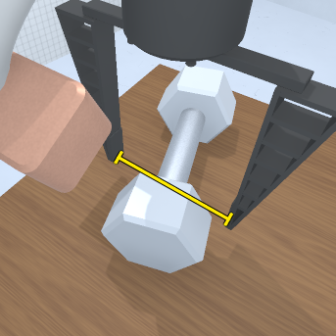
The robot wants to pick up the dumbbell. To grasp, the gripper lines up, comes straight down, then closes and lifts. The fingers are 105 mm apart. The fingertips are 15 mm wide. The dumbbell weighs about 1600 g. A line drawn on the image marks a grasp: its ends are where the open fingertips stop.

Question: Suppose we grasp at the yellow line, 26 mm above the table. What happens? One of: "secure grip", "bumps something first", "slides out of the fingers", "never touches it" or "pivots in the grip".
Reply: pivots in the grip
